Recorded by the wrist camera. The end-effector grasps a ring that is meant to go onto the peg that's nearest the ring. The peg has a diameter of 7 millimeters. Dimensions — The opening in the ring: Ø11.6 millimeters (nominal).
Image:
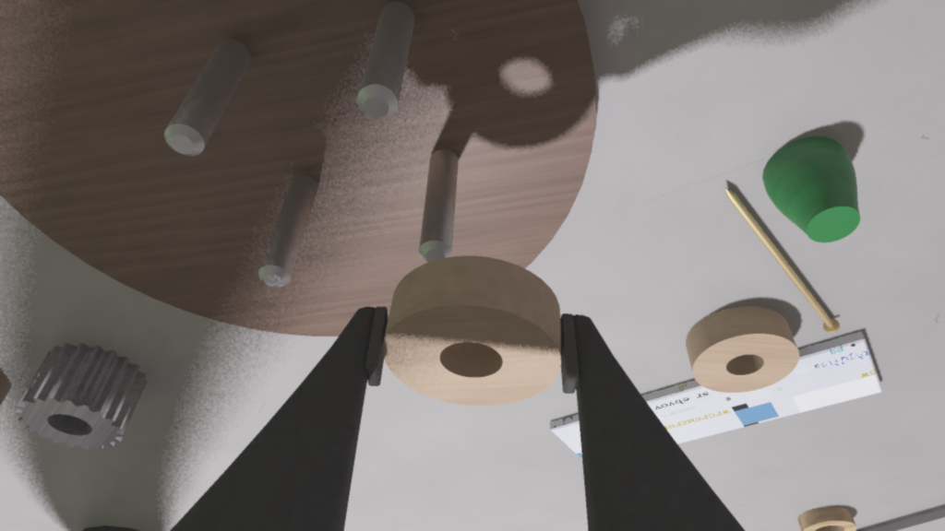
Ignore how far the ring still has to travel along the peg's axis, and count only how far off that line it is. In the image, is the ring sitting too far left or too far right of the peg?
Right
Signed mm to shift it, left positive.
9 mm
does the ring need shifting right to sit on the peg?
no
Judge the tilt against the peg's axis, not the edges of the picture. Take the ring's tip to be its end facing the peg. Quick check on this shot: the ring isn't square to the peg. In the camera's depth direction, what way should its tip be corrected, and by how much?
Away from the camera, 2°
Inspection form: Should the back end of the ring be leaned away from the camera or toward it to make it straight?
The back end should be leaned 2° toward the camera.
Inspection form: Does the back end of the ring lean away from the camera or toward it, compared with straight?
The back end leans 2° away from the camera.
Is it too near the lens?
Yes
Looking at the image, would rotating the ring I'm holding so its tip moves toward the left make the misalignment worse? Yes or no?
No
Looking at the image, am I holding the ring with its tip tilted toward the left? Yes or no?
No
